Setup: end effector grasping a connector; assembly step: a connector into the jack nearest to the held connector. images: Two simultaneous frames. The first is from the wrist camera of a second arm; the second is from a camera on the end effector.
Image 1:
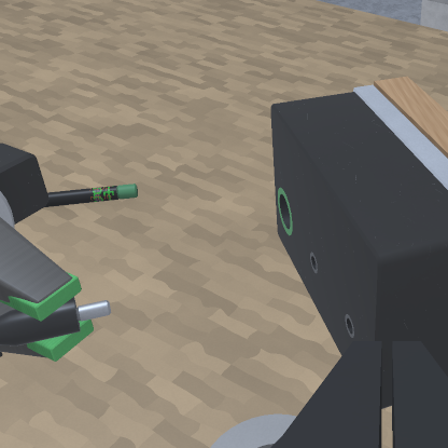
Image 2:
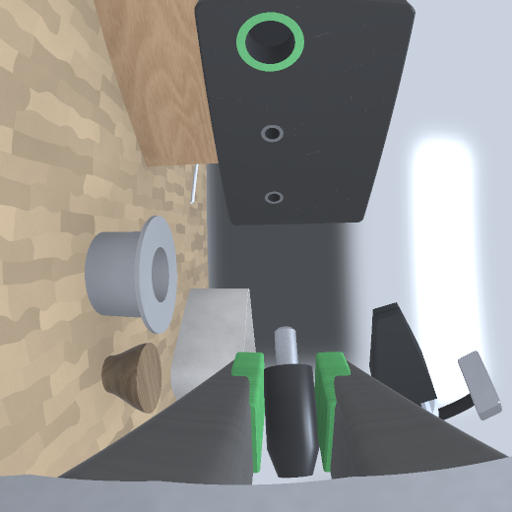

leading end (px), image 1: x=110, y=307
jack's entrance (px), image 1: x=313, y=262
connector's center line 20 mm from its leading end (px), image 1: x=49, y=320
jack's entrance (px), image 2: x=272, y=133
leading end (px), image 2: x=284, y=328
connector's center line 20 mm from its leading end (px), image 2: x=290, y=404
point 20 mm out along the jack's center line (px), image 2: x=272, y=170
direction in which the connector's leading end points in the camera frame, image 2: [-0.07, -0.80, 0.60]
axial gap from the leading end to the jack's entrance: 76.8 mm
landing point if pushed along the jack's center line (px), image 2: x=278, y=133
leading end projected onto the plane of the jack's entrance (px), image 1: x=313, y=258
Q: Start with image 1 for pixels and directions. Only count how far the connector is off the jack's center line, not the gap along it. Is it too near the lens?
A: Yes
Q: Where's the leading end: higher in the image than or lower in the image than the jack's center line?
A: higher
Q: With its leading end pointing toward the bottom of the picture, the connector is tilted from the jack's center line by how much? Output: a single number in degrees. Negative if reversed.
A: 1.3
